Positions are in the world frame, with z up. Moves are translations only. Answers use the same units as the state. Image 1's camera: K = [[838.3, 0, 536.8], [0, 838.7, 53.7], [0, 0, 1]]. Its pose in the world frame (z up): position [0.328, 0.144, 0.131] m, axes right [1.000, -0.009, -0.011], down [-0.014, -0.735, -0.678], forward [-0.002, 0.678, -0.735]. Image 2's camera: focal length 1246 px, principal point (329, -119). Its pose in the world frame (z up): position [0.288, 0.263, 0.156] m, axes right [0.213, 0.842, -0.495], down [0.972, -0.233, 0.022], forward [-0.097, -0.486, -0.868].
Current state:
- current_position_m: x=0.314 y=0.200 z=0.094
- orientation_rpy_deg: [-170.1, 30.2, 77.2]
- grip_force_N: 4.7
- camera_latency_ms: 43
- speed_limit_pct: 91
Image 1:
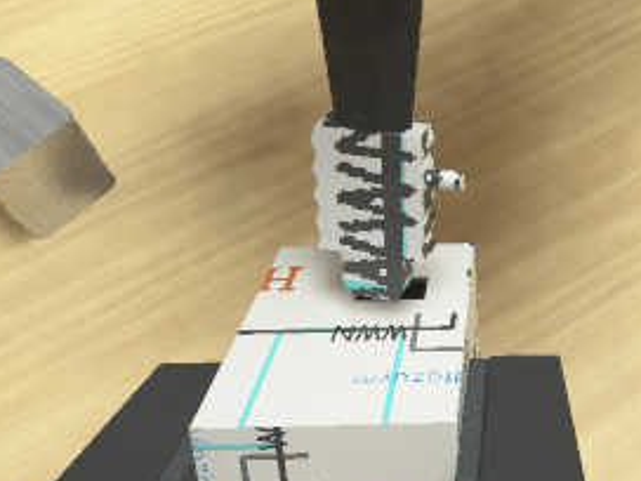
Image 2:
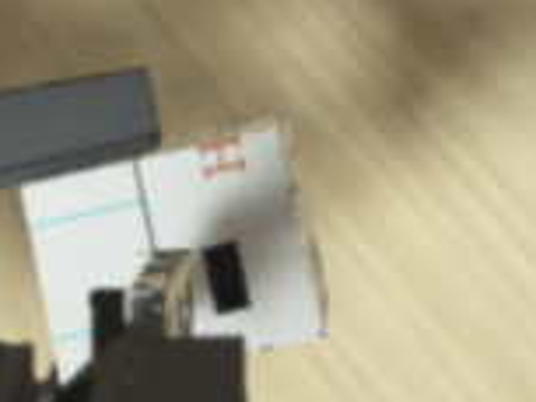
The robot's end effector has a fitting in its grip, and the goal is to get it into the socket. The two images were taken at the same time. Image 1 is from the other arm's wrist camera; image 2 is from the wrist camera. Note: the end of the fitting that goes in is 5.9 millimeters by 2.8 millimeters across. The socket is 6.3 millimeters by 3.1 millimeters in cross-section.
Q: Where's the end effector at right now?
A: x=0.314 y=0.200 z=0.094
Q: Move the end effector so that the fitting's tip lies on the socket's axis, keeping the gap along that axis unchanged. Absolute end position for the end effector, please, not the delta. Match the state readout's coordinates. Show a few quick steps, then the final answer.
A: Now at x=0.314 y=0.200 z=0.094
Move by x=0.000 y=0.004 z=-0.002
x: 0.314 + 0.000 = 0.314
y: 0.200 + 0.004 = 0.204
z: 0.094 - 0.002 = 0.092
=> x=0.314 y=0.204 z=0.092
